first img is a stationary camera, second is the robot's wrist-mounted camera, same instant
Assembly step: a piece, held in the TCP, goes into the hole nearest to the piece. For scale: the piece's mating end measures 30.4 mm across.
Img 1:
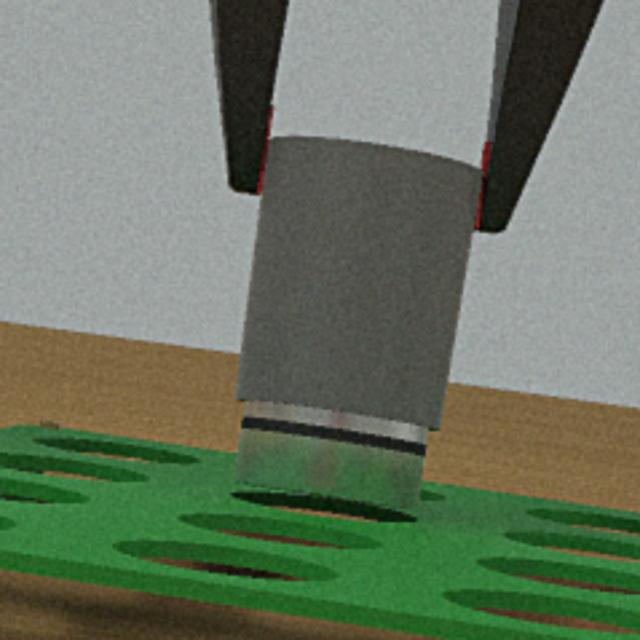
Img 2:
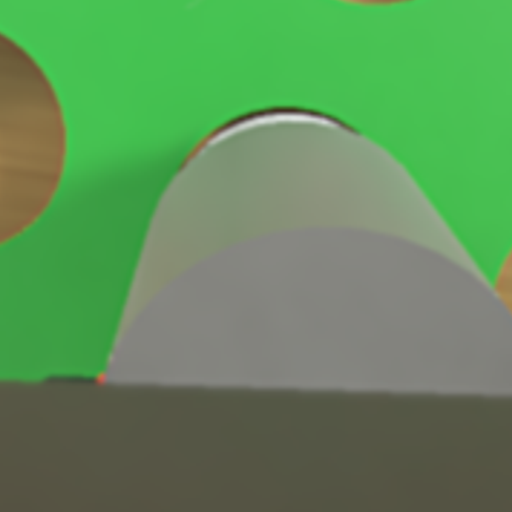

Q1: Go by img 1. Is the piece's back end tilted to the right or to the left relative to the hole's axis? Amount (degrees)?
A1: Right, 1.1°
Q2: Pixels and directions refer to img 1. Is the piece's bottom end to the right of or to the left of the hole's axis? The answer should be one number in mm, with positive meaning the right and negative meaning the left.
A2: -0.2
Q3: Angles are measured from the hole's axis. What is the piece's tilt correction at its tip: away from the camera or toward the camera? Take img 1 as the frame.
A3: The tip needs 6.0° away from the camera.
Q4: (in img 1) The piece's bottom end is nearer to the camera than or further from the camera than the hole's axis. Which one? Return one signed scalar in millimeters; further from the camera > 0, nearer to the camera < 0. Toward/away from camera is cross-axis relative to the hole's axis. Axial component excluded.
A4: 0.1
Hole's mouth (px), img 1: (324, 506)
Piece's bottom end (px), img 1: (324, 496)
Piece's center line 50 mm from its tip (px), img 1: (369, 194)
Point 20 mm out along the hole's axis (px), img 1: (340, 384)
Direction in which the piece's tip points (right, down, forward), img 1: [-0.15, 0.98, -0.15]
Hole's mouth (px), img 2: (282, 225)
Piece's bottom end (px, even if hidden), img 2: (284, 228)
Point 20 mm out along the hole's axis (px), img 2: (297, 260)
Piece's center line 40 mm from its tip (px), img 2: (306, 357)
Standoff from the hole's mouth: 1.7 mm
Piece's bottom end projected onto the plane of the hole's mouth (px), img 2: (283, 226)
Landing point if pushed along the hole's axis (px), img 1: (323, 506)
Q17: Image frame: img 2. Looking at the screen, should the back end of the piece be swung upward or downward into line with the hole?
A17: upward
